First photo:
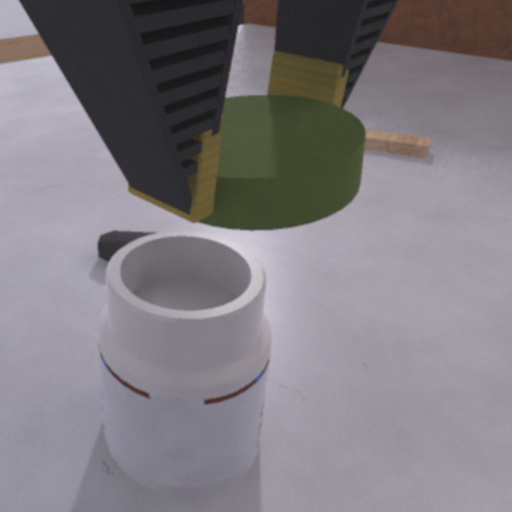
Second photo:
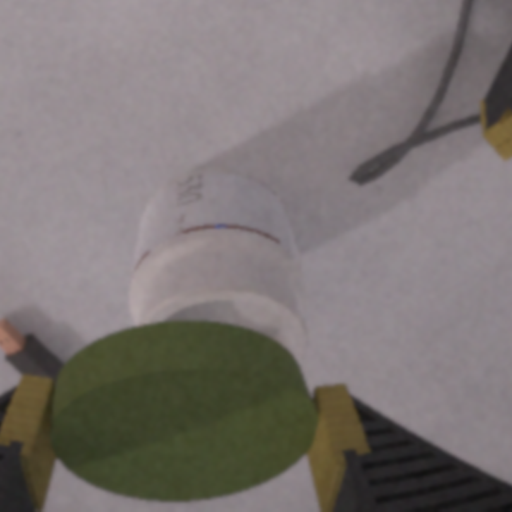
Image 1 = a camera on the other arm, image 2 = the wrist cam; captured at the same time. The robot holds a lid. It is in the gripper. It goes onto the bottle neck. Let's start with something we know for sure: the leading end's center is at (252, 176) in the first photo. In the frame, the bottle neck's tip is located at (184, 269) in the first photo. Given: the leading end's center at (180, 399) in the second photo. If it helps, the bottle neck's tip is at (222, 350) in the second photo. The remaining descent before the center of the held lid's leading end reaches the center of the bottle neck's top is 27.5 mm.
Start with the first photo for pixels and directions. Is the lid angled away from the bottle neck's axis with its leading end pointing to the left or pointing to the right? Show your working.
Leading end at (252, 176)
10 mm back along its center line: (252, 138)
If it were straight, that would be at (255, 137)
The difference has a component of 3.6 px to the left
At about 4.41 px/mm, that's 3.6 / 4.41 = 0.8 mm
Its rear end leans asin(0.8 / 10) = 5° that way, so its leading end points to the right
=> Right
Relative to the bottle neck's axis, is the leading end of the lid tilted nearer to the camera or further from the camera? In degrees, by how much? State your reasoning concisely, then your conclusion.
Leading end at (252, 176)
10 mm back along its center line: (252, 138)
If it were straight, that would be at (255, 137)
The difference has a component of 0.9 px nearer to the camera
At about 1.49 px/mm, that's 0.9 / 1.49 = 0.6 mm
Its rear end leans asin(0.6 / 10) = 3° that way, so its leading end points further from the camera
=> Further, 3°
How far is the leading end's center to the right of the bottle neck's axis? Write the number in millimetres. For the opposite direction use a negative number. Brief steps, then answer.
Leading end at (252, 176), bottle neck at (184, 269)
Gap along the axis ≈ 27.5 mm
Pushed straight on, it lands at (244, 271)
Its miss has a component of 59.7 px to the right
Scale that way ≈ 3.82 px/mm
Offset = 59.7 / 3.82 = 15.6 mm
=> 15.6
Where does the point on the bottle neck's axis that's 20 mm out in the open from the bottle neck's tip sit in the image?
(186, 202)
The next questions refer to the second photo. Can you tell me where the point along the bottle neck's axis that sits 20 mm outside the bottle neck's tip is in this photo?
(225, 409)
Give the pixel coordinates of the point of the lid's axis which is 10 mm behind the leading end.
(185, 438)
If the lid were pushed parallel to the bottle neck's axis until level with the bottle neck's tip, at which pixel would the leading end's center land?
(182, 314)
